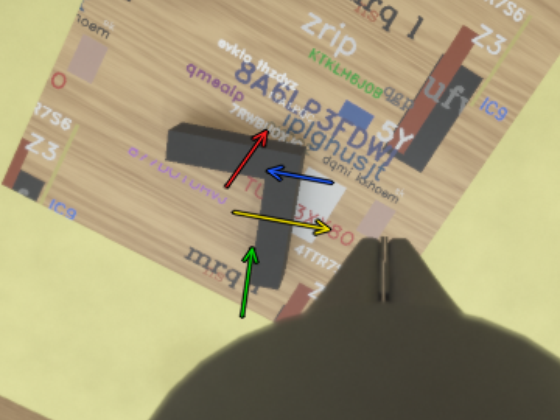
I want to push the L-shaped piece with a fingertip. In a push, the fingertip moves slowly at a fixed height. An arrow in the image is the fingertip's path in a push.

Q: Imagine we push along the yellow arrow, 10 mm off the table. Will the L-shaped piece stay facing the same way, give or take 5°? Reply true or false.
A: false
